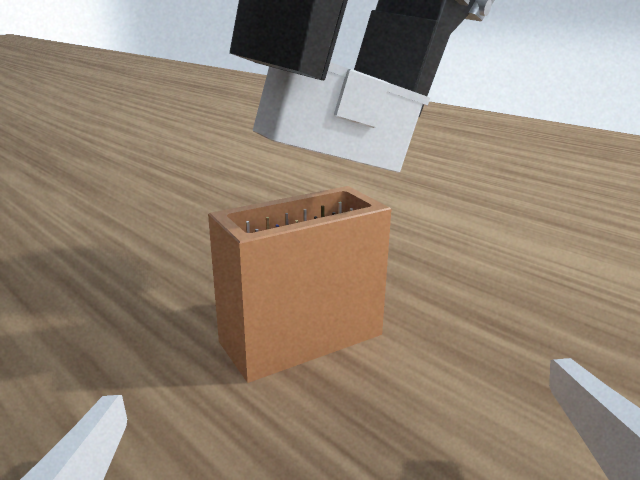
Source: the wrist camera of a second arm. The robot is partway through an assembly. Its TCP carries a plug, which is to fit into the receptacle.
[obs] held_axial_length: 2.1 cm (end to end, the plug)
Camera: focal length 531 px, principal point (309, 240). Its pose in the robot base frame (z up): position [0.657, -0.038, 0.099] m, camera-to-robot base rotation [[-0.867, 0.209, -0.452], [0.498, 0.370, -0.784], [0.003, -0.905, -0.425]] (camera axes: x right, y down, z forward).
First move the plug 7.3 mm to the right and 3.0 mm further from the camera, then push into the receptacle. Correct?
Not yet. That move goes the wrong way. Swing the plug's tail end 16° to the left and 11° nearer to the camera, pivoting on its bottom. Twist it 4° anticlockwise, as seen from its tail end. Shift the plug 7.3 mm to the left and 3.0 mm further from the camera. Then slide it straight in.

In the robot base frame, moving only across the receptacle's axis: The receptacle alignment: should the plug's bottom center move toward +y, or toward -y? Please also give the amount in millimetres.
6.3 mm -y

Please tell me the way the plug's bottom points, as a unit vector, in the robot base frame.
[0.33, 0.02, -0.94]

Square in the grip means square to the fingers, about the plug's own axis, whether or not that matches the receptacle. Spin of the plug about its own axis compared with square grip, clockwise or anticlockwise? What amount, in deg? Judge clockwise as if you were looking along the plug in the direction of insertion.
26° clockwise

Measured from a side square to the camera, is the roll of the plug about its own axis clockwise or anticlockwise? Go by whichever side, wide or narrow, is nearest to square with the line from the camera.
Anticlockwise

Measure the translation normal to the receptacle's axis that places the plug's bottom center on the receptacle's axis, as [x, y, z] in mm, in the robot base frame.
[4.8, -6.3, 0.0]

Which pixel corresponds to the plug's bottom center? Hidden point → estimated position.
(328, 152)

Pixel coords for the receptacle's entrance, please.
(300, 210)

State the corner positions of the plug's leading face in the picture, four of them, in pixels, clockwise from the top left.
(250, 130), (372, 161), (401, 173), (272, 141)

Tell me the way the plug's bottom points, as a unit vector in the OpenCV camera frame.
[-0.28, 0.93, 0.24]

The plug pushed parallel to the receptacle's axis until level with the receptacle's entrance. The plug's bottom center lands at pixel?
(327, 214)

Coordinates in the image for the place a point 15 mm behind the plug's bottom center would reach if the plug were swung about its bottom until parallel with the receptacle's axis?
(329, 93)

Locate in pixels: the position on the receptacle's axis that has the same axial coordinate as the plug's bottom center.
(300, 149)
